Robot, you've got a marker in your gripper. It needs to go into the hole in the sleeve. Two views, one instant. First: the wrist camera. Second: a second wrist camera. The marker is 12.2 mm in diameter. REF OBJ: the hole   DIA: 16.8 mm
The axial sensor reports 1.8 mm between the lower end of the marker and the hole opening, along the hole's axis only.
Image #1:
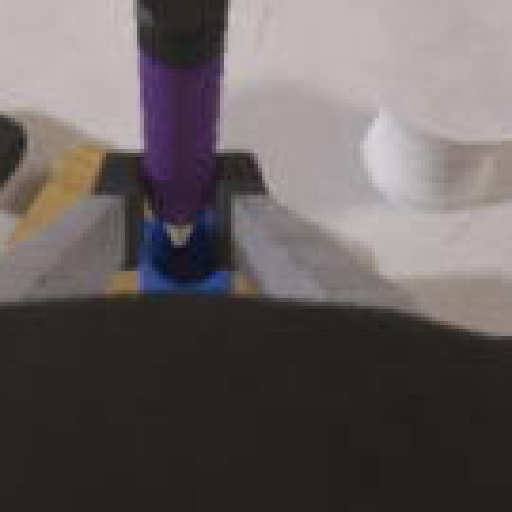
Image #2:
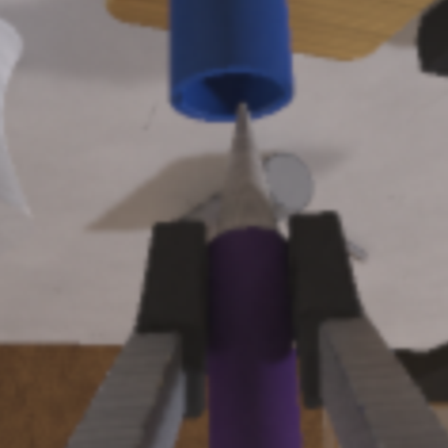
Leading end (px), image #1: (179, 242)
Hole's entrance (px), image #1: (187, 246)
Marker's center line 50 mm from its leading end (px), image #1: (180, 134)
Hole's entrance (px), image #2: (232, 96)
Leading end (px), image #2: (242, 105)
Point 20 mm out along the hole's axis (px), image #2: (236, 214)
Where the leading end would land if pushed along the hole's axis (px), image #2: (242, 95)
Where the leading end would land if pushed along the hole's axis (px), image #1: (179, 247)

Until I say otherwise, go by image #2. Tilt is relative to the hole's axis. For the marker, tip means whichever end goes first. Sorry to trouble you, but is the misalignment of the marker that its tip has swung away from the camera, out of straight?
Yes

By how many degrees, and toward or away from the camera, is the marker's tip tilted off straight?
8 degrees, away from the camera.

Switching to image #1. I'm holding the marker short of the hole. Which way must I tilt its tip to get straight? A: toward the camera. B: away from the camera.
A
